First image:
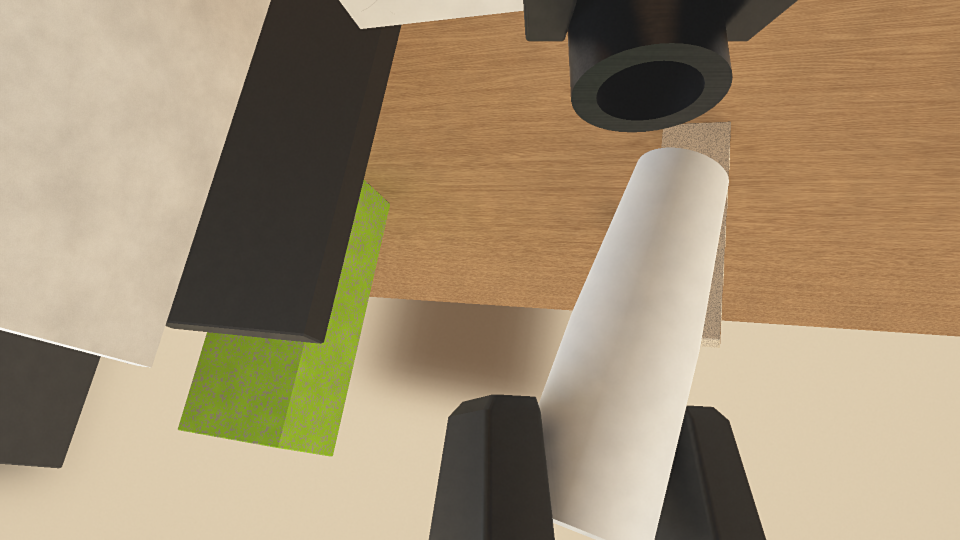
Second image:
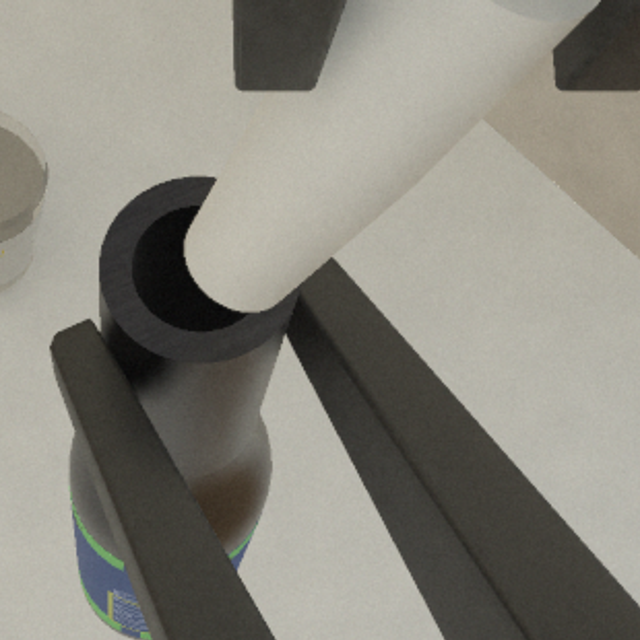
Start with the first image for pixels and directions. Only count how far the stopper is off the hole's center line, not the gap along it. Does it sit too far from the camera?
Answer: No.
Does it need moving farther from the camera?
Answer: Yes.
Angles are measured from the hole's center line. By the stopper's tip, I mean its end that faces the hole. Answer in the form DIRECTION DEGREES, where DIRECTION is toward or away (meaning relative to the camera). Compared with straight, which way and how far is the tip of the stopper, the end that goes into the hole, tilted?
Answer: away 9.3
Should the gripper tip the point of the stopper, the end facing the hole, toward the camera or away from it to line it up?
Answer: Toward the camera
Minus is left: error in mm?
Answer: 2.8 mm
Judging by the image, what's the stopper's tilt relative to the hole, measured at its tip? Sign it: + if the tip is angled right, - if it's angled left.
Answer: 18.8°
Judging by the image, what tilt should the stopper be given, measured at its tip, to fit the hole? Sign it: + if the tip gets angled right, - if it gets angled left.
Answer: -18.8°
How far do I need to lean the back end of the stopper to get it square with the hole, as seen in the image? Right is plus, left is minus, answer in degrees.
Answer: 18.8°
